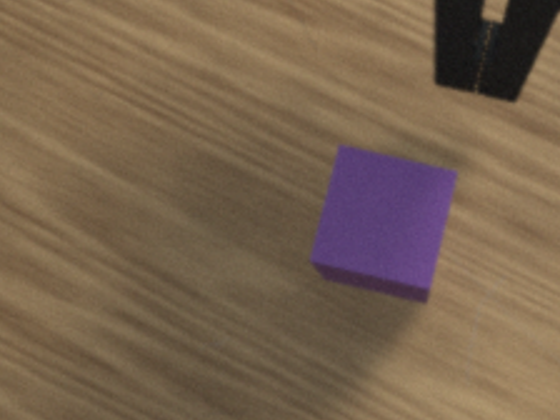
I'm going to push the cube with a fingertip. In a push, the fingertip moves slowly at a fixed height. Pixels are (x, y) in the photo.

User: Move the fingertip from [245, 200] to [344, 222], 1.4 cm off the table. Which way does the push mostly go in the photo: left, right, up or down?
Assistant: right

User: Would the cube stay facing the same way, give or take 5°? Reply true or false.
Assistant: true
